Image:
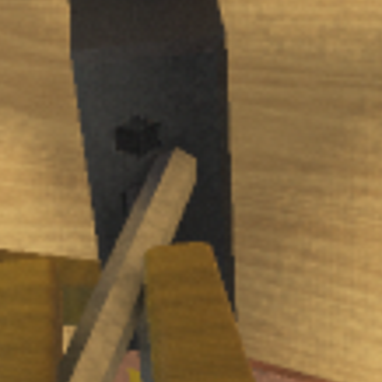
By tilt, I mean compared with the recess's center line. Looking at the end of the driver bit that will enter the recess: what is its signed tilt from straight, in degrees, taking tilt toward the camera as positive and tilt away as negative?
-3°
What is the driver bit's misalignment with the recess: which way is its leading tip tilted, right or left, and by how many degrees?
Right, 17 degrees
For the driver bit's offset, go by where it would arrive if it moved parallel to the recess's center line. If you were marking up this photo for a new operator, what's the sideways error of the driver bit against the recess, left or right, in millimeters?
Right, 3.8 mm
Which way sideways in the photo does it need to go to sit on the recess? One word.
left
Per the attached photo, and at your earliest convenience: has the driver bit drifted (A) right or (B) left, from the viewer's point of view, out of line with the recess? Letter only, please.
A
